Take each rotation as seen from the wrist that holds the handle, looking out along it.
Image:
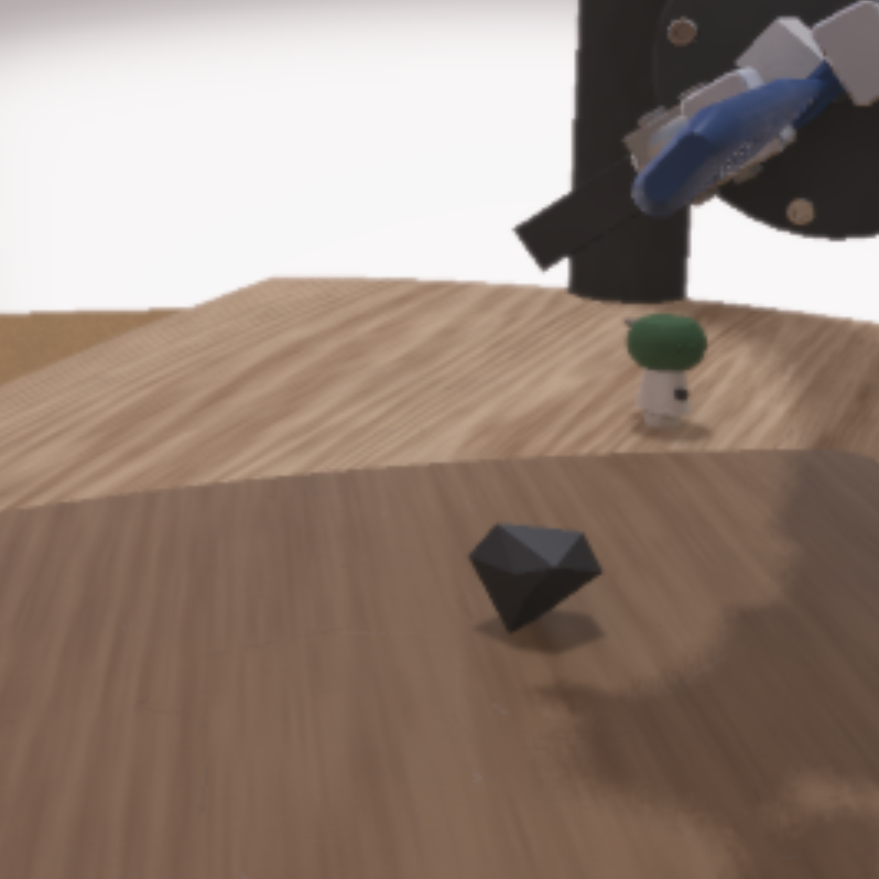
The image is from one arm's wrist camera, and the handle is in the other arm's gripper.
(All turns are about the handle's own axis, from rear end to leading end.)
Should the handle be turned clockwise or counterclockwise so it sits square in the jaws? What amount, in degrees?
16° counterclockwise
